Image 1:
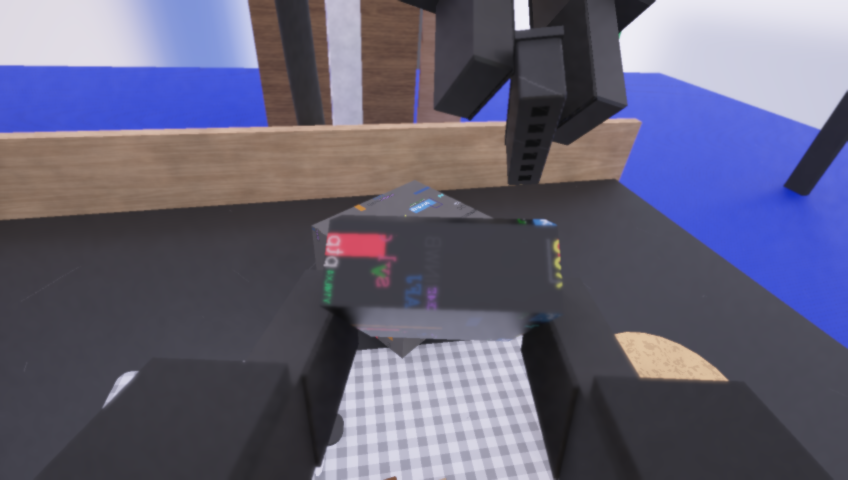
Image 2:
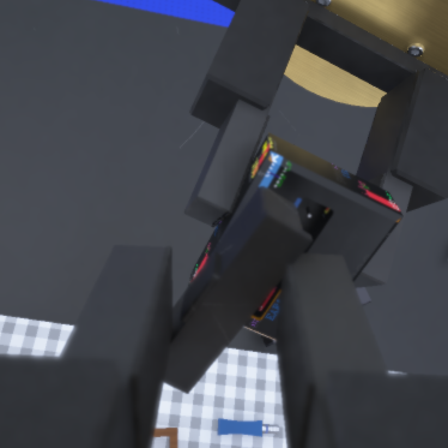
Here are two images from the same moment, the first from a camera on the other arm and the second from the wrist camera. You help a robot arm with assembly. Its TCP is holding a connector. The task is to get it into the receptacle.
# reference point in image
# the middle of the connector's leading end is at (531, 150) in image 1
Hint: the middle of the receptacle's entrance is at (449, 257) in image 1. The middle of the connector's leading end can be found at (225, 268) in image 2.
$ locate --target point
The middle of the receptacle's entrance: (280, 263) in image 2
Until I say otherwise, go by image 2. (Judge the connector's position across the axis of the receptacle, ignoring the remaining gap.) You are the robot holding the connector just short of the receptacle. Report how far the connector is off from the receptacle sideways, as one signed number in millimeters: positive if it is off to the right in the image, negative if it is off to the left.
-12.8 mm
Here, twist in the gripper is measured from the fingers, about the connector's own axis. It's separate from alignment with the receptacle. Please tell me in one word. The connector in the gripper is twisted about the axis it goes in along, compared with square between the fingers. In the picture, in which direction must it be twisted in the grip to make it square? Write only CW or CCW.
CCW
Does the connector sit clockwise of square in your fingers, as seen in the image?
Yes
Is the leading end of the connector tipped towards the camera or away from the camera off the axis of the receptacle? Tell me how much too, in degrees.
Away, 2 deg
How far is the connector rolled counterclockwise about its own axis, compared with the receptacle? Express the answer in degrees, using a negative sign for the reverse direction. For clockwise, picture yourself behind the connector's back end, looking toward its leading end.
-6
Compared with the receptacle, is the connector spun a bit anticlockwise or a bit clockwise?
clockwise
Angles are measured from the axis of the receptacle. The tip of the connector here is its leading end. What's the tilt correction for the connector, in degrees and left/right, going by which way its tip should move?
2° right
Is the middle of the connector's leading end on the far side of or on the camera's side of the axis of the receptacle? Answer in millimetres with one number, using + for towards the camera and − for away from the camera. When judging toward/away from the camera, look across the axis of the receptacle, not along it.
14.5
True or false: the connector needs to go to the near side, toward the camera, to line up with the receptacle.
False
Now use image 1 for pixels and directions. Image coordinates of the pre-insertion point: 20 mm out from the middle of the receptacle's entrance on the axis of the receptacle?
(450, 178)
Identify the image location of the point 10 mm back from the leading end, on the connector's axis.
(528, 112)
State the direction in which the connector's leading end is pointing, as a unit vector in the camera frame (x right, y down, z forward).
[-0.02, 0.96, -0.28]
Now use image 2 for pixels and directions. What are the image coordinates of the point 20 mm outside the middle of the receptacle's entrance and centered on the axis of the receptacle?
(284, 312)
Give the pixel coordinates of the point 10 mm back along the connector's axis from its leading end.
(224, 297)
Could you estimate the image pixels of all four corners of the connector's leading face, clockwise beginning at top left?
(261, 183), (297, 205), (194, 340), (161, 323)
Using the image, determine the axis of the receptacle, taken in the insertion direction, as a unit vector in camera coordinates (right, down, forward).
[0.06, -0.45, 0.89]
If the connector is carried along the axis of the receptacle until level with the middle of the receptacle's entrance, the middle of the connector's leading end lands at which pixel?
(230, 214)
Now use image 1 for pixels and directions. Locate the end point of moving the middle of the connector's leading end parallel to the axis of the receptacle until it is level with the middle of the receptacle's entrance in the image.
(536, 250)
